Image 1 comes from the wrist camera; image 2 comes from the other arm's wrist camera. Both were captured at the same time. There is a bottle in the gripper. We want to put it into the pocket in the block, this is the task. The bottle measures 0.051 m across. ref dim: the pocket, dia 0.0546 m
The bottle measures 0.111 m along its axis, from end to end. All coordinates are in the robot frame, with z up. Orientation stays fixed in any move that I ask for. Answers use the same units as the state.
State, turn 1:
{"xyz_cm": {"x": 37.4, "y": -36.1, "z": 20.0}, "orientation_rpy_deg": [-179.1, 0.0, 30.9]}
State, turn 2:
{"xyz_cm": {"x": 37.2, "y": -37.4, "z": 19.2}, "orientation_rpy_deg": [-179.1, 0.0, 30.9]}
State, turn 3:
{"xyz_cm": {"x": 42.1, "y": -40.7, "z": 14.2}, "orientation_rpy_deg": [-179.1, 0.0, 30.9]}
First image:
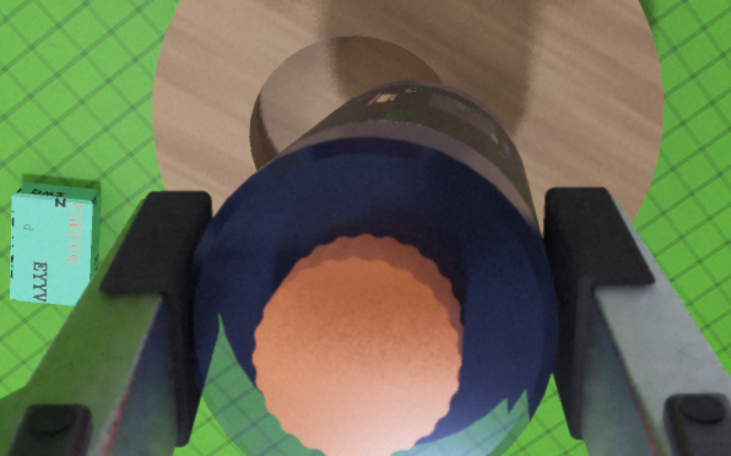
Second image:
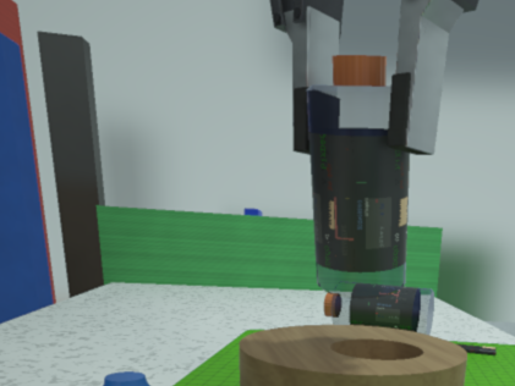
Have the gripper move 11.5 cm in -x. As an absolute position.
{"x": 30.6, "y": -40.7, "z": 14.2}
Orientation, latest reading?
[-179.1, 0.0, 30.9]
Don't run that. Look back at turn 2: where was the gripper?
{"x": 37.2, "y": -37.4, "z": 19.2}
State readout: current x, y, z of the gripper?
{"x": 42.1, "y": -40.7, "z": 14.2}
